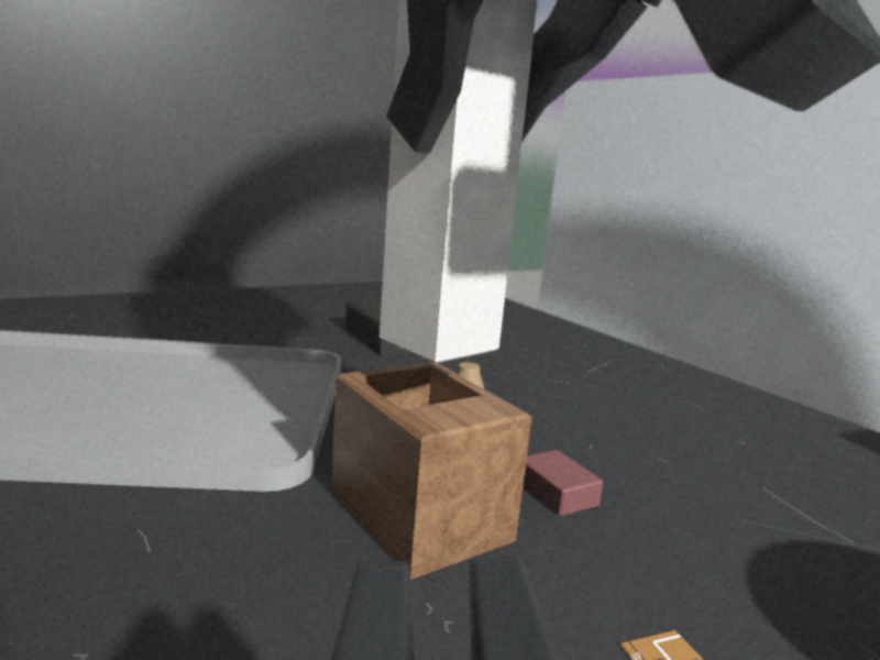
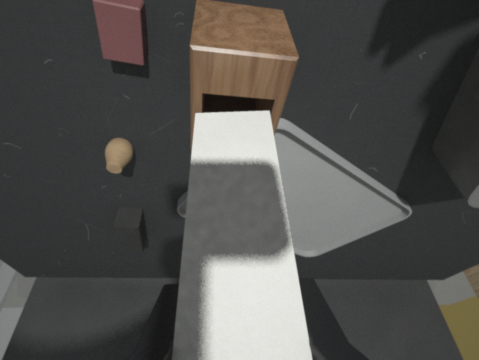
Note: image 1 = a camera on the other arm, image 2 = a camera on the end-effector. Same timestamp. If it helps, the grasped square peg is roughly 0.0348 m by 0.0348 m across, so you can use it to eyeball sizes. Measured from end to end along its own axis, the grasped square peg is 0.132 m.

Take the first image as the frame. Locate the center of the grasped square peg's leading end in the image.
x=438, y=345
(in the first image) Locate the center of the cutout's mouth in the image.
x=418, y=385
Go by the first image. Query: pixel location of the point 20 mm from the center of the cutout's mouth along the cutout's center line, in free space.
x=421, y=341
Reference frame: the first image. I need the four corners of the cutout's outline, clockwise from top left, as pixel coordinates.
x=356, y=376, x=431, y=365, x=482, y=395, x=402, y=410
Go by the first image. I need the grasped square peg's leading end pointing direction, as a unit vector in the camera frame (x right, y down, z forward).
[-0.08, 0.96, 0.27]
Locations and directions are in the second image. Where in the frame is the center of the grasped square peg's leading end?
x=233, y=137
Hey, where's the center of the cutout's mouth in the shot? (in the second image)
x=234, y=124
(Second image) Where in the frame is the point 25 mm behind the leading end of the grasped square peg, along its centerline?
x=234, y=174
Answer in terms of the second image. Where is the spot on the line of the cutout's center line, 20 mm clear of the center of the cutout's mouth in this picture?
x=235, y=149
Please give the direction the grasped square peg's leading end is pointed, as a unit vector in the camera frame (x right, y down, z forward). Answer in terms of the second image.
[-0.04, -0.79, 0.62]
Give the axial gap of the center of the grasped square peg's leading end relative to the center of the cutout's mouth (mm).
21
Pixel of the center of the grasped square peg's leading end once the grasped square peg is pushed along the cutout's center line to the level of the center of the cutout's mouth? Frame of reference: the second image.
x=232, y=112
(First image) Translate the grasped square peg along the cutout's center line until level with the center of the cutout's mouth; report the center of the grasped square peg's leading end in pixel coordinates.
x=434, y=392
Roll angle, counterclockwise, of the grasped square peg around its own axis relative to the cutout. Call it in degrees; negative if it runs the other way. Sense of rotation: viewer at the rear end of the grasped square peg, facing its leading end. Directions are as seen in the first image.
8
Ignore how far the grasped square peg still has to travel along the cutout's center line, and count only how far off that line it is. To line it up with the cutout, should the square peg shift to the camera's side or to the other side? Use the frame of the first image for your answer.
the other side
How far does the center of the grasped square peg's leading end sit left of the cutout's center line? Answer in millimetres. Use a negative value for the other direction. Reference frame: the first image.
-7
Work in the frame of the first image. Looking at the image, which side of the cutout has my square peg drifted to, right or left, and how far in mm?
Right, 7 mm
